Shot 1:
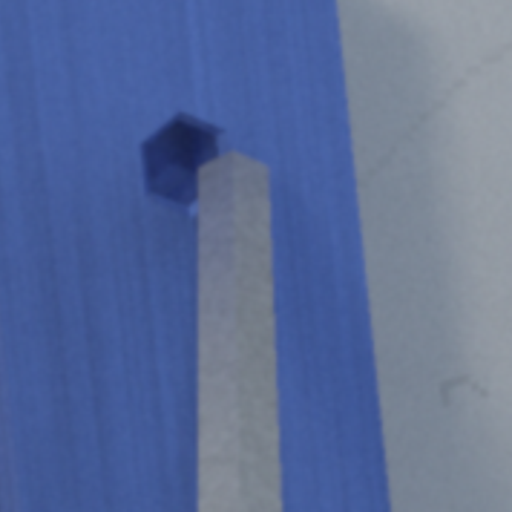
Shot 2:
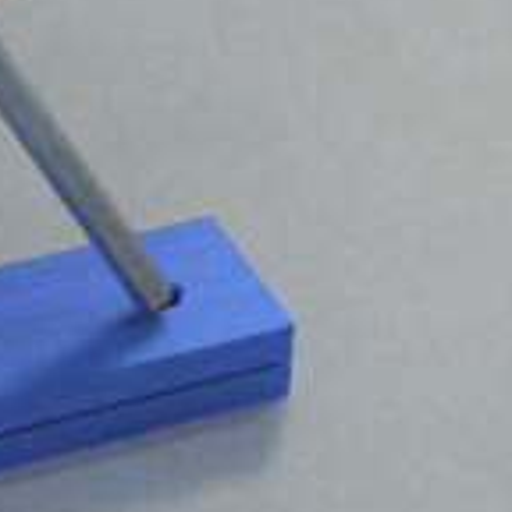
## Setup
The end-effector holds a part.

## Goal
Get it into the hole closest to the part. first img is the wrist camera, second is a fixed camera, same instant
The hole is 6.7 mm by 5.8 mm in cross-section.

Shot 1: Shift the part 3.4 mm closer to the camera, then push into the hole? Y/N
No. Swing the part's back end 33° up in the image and 11° farther from the camera, pivoting on its tip. Then make that move, and slide it straight in.
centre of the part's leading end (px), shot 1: (233, 181)
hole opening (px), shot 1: (186, 164)
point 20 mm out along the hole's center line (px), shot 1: (286, 191)
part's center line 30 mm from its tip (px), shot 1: (238, 446)
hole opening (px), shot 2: (159, 294)
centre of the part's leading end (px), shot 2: (157, 300)
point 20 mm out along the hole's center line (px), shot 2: (162, 184)
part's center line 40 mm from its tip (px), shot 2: (6, 86)
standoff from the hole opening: 1.5 mm
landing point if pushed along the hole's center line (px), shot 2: (157, 309)
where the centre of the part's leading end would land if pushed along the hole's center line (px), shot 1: (226, 179)
